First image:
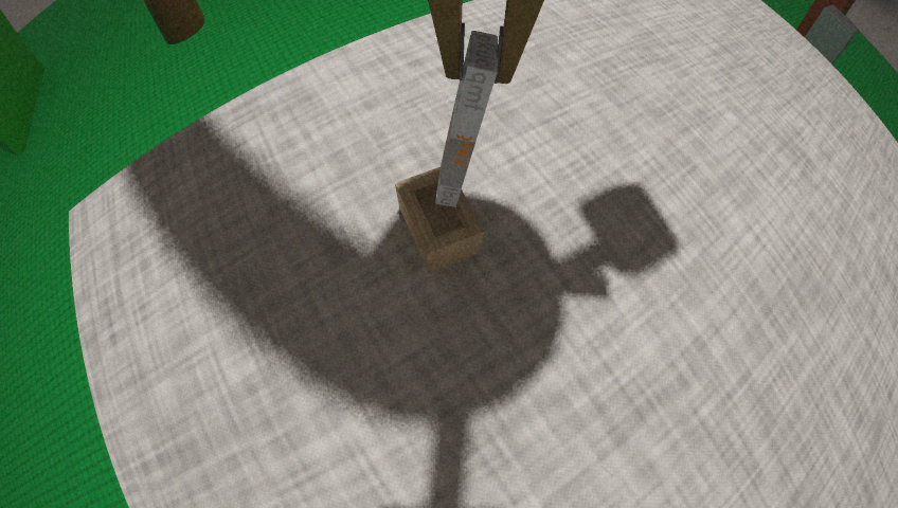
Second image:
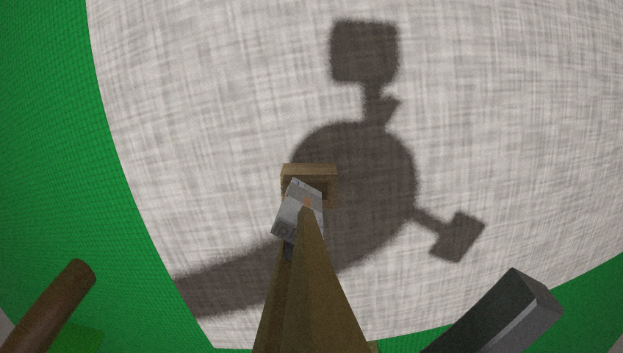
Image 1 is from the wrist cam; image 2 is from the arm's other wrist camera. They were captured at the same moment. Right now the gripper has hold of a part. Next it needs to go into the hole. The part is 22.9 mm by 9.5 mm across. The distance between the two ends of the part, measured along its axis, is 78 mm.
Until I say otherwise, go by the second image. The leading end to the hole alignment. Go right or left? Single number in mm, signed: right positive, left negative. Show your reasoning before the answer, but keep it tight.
Leading end at [304, 189], hole at [309, 192]
Gap along the axis ≈ 8.7 mm
Pushed straight in, it lands at [304, 184]
Its miss has a component of 4.7 px left
Scale that way ≈ 1.34 px/mm
Offset = 4.7 / 1.34 = 3.5 mm
So: 3.5
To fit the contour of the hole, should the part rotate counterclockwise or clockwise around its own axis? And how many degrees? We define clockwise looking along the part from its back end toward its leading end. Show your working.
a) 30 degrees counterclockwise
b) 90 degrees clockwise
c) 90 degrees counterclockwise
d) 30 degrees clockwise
Across its leading end, its midline runs from [291, 182] to [317, 196]
Matched to the hole, that would run from [289, 189] to [319, 189]
So it's rolled about 30° clockwise
So: a
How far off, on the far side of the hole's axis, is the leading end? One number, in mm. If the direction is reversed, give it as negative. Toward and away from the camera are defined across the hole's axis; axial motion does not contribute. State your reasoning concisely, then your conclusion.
The second image: leading end at [304, 189], hole at [309, 192]
The first image: leading end at [447, 187], hole at [437, 206]
Let g be the gap along the axis, d the offset away from the second image's camera, and s the offset to the right in the second image
s ≈ -3.5 mm
In the second image it looks -1.8 mm out along the axis: 0.44 g + 0.9 d + 0.02 s = -1.8
In the first image it looks 8.9 mm out along the axis: 0.51 g - 0.26 d - 0.82 s = 8.9
Solving: g = 8.7 mm, d = -6.2 mm
So: -6.2
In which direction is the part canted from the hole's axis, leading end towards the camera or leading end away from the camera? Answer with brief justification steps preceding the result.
If it were straight, the part would be seen about 26° from end-on
It's seen about 16° from end-on
Its back end leans 26 - 16 = 10° towards the camera, so its leading end points away from the camera
So: away
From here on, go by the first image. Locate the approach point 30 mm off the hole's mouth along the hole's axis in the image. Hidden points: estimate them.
[436, 170]
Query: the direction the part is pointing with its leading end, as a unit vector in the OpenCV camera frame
[-0.16, 0.47, 0.87]
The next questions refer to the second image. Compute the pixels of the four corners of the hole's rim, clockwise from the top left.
[290, 183], [327, 183], [327, 201], [290, 201]
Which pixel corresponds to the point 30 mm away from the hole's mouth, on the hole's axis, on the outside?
[308, 212]
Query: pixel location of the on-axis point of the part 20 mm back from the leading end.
[302, 198]
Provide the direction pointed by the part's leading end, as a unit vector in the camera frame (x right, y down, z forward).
[0.02, -0.23, 0.97]
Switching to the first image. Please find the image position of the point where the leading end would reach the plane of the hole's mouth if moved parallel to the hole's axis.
[447, 196]
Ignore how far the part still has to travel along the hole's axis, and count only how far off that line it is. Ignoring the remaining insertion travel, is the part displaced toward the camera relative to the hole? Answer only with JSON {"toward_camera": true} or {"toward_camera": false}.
{"toward_camera": false}
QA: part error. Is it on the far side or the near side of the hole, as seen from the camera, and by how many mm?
Far side, 5.3 mm
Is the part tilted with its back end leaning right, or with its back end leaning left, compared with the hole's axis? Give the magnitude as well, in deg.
9 degrees right
